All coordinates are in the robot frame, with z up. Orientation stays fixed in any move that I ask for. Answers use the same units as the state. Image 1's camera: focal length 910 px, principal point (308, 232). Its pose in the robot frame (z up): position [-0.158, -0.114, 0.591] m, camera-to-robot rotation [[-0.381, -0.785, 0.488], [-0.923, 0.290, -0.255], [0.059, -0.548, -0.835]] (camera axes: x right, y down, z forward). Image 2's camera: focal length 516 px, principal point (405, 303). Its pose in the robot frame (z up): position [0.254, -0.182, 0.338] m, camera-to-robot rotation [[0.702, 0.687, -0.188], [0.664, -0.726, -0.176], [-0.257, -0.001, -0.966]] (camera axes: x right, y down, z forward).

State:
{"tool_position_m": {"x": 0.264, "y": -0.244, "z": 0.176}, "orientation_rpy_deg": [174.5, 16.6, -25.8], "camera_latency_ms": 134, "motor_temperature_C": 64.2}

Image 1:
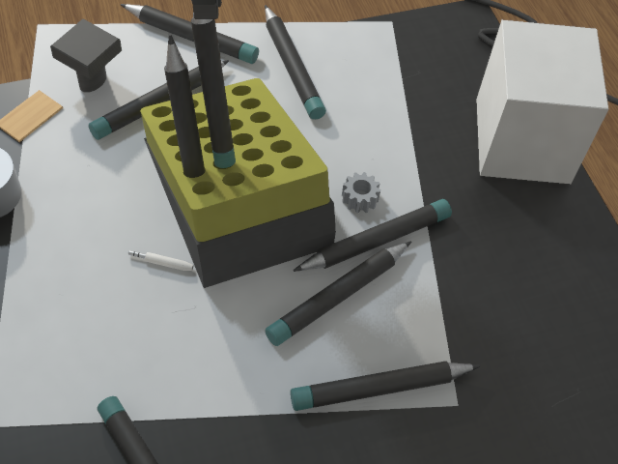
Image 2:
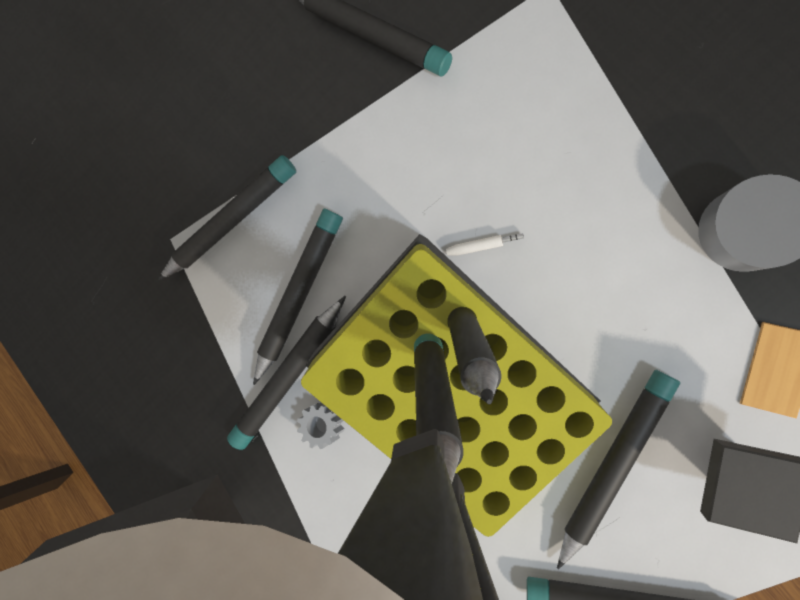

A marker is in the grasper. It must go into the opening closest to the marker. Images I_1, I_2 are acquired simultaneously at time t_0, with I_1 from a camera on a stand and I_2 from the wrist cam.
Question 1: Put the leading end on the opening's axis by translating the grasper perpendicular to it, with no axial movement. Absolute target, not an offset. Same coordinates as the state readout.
{"x": 0.269, "y": -0.244, "z": 0.175}
